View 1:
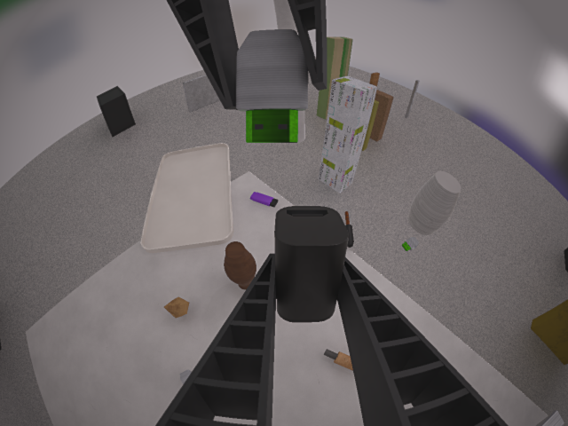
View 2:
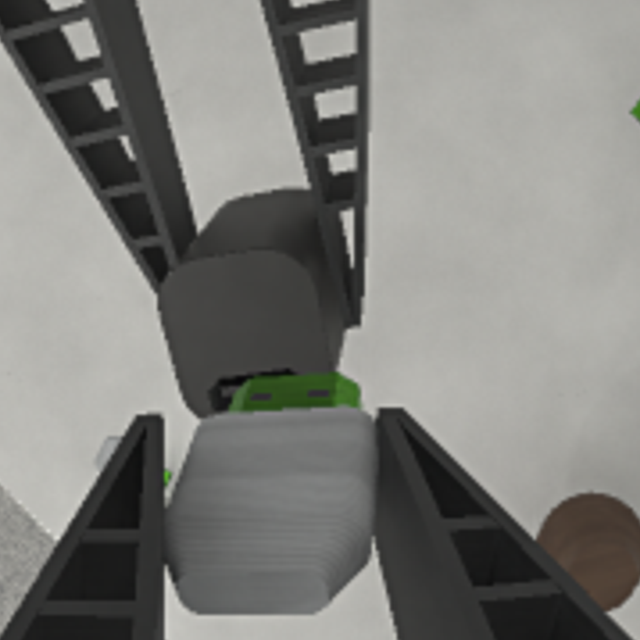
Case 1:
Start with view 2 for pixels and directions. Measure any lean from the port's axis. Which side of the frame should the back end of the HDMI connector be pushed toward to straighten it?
Left
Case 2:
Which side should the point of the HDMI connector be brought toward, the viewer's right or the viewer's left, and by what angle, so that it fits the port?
The viewer's right, 3°
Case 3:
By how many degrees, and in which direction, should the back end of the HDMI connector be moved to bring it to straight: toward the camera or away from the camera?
6°, toward the camera
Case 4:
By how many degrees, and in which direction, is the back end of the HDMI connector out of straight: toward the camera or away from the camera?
6°, away from the camera
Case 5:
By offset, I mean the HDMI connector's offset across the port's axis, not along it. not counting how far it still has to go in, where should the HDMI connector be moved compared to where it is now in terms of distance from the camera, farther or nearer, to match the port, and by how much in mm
farther, 15.3 mm
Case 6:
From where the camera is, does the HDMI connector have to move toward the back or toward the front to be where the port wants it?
back
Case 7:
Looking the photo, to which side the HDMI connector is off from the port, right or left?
Right
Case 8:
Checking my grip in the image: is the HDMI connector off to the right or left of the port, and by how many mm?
Right, 4.7 mm
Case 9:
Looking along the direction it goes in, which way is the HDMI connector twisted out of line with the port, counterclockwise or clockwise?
It's twisted 4° clockwise out of line.
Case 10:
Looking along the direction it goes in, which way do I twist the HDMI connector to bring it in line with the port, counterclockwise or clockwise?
Twist it 4° counterclockwise.
